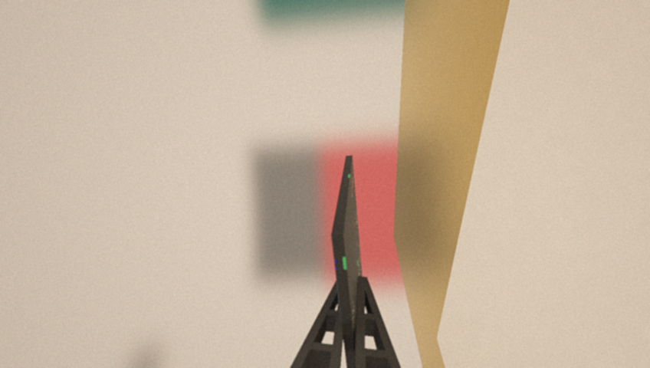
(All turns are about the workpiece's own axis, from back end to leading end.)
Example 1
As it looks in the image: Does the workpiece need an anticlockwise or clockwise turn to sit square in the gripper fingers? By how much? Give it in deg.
clockwise, 7 deg
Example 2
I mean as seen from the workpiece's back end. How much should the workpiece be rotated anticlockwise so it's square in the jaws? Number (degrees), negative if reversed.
-7
